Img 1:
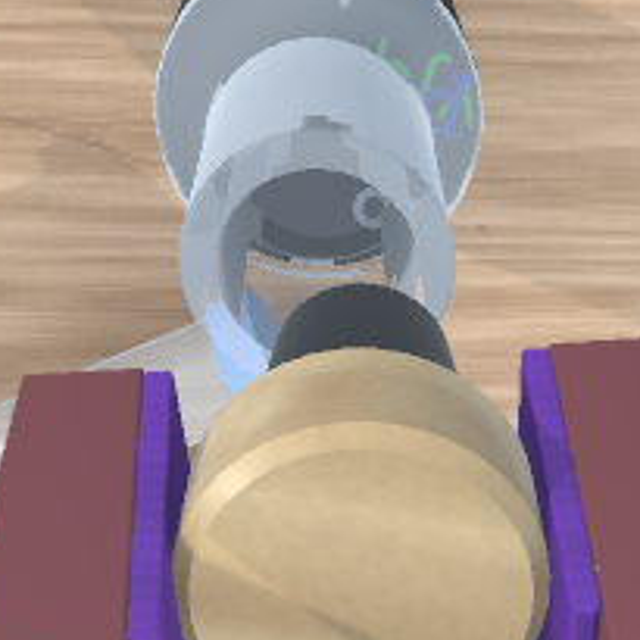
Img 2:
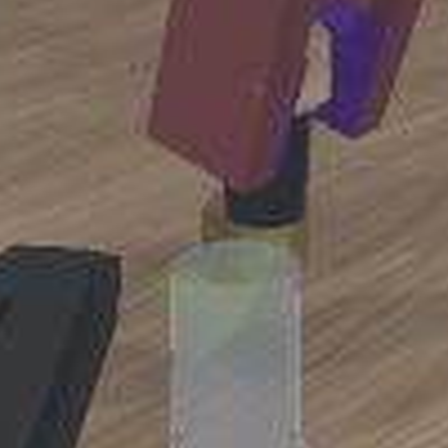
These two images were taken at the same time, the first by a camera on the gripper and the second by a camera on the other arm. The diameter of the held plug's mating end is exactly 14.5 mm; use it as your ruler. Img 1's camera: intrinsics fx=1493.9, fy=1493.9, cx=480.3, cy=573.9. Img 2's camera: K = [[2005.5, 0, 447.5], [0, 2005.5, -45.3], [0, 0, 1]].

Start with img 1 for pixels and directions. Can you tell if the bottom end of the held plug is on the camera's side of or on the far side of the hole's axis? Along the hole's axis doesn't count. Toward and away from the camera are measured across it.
Far side
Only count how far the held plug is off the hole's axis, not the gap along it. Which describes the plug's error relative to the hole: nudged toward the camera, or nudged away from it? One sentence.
It's nudged away from the camera.
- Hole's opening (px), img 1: (318,269)
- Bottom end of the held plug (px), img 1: (362,368)
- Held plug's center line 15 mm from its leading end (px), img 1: (362,469)
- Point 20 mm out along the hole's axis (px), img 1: (317,382)
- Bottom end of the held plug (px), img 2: (265,212)
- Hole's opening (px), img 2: (234,263)
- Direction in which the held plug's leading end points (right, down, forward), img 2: [-0.01, 0.96, 0.26]
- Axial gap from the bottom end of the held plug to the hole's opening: 8 mm
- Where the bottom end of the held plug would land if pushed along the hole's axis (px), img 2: (266,263)
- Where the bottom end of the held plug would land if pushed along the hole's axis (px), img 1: (359,322)
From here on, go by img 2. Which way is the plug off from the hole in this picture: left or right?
right
